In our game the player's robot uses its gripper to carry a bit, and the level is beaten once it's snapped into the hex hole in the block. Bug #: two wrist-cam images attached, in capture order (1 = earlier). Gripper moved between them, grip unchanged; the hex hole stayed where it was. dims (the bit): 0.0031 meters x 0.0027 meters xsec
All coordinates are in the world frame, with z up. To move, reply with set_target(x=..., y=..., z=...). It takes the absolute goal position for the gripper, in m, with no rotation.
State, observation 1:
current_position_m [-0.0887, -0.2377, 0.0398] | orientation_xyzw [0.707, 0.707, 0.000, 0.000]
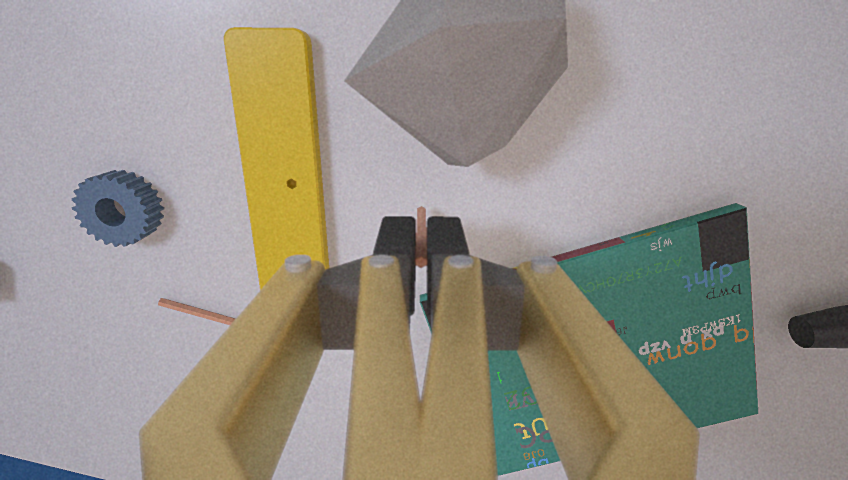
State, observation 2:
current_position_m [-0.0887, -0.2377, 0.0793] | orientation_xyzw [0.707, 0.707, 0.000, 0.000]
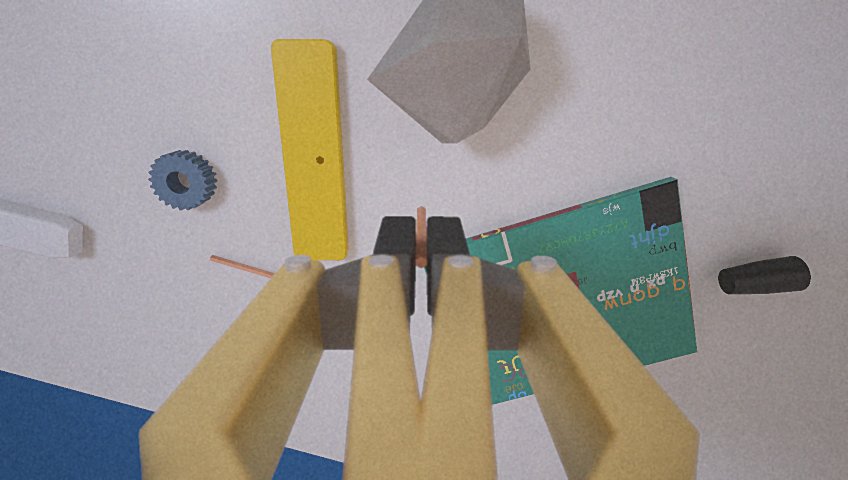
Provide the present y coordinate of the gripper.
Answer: -0.2377 m
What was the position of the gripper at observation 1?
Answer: [-0.0887, -0.2377, 0.0398]
